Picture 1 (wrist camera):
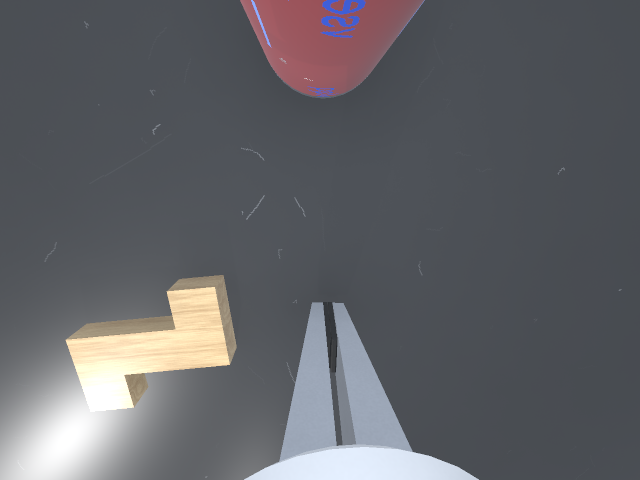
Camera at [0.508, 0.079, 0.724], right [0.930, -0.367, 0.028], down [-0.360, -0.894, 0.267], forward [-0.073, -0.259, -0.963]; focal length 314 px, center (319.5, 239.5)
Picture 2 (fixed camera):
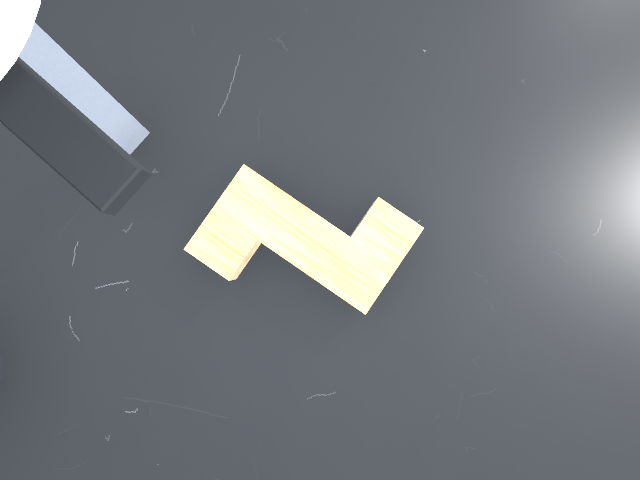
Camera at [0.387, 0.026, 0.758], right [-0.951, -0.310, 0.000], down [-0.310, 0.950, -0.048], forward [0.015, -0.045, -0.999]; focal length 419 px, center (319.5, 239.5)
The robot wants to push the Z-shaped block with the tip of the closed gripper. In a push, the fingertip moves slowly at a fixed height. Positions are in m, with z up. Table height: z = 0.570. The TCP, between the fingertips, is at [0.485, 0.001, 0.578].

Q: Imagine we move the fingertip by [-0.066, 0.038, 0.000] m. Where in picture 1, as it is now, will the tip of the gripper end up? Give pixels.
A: [177, 297]

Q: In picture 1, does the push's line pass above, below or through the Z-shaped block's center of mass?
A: Above it

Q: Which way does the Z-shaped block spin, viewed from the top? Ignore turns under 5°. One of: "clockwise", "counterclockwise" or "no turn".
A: counterclockwise

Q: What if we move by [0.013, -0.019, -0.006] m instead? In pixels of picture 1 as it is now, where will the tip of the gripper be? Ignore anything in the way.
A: [361, 330]
